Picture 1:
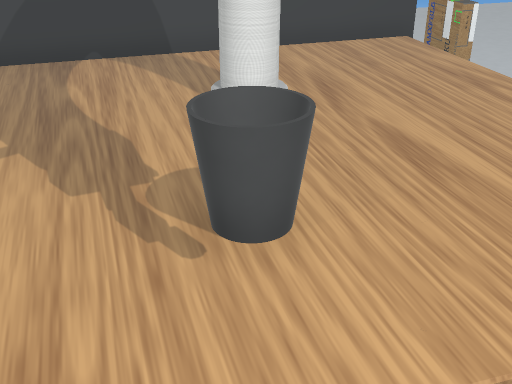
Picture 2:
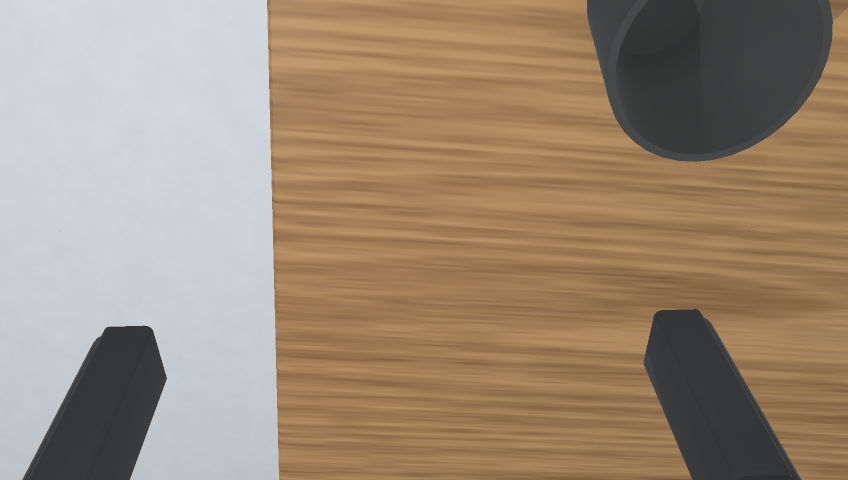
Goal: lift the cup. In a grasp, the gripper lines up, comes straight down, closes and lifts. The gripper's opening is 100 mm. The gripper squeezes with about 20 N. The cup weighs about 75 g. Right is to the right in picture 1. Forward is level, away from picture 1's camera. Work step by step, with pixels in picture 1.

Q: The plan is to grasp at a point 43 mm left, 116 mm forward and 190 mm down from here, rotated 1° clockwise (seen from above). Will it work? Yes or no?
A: Open fingertips: (236, 127) and (290, 179)
Their height above the table: 56 mm
Way in: clear.
The fingers overlap it by 35 mm from their tips.
Width at the pads: 85 mm
Once gripped, the pads press on it head-on.
Weight: about 75 g
Center of mass: (251, 170), 7 mm horizontally from the middle of where it's gripped
The pads can hold that.
Answer: Yes
